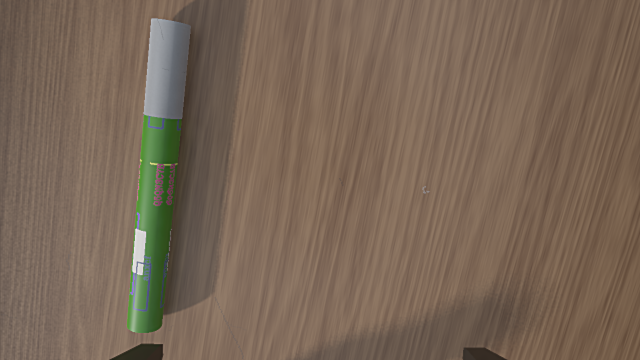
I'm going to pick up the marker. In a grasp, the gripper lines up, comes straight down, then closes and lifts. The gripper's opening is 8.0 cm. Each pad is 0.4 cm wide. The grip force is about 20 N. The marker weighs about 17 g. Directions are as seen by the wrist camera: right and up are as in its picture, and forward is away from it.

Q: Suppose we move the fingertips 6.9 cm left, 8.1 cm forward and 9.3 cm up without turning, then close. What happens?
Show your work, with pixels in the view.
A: Open fingertips: [66, 71] and [249, 74]
Their height above the table: 0.6 cm
Way in: clear.
The fingers overlap it by 1.0 cm from their tips.
Width at the pads: 1.6 cm
Once gripped, the pads press on it about 5° from head-on.
Weight: about 17 g
Center of mass: [157, 181], 4.9 cm horizontally from the middle of where it's gripped
The pads can hold that.
Answer: It's held firmly, and lifts cleanly.

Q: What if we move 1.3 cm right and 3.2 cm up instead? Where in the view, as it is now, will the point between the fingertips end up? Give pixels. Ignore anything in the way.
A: [362, 230]

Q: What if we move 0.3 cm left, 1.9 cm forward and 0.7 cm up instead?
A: [303, 306]

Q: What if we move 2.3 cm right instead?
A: [400, 351]
